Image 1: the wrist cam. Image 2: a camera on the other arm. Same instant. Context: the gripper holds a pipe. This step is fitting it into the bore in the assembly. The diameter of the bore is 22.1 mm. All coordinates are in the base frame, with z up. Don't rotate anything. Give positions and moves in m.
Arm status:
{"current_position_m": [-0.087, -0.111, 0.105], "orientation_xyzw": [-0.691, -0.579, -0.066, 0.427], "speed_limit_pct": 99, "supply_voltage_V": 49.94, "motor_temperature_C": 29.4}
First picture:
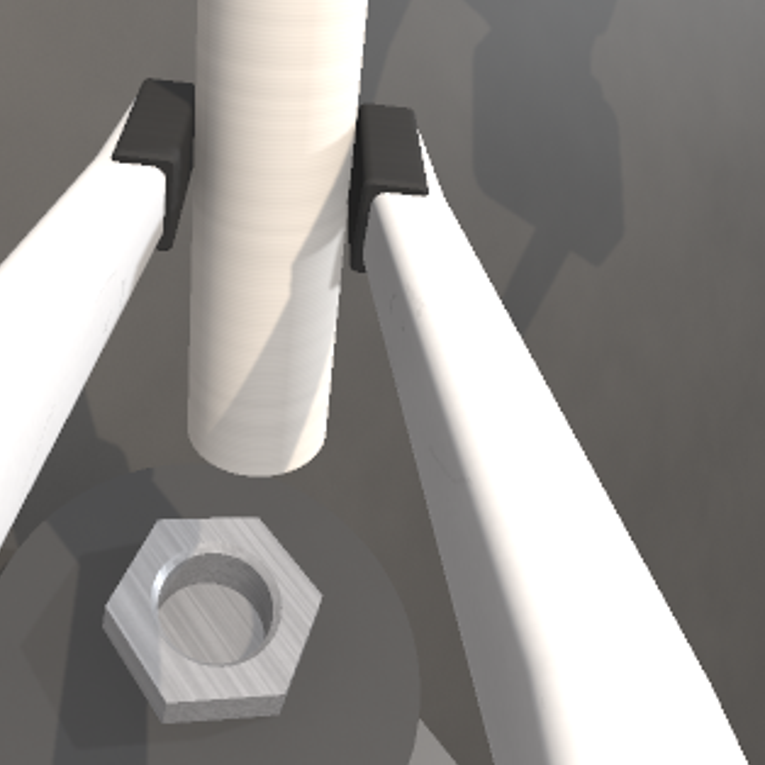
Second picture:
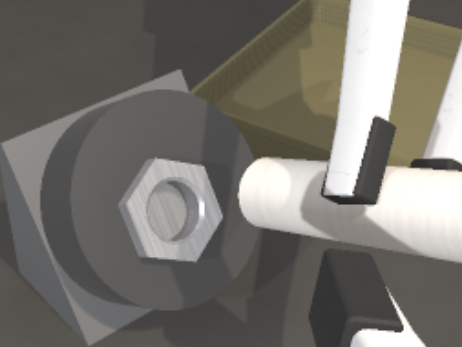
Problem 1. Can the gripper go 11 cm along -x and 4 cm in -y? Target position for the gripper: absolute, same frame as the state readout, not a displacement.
[-0.197, -0.151, 0.105]
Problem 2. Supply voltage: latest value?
49.94 V
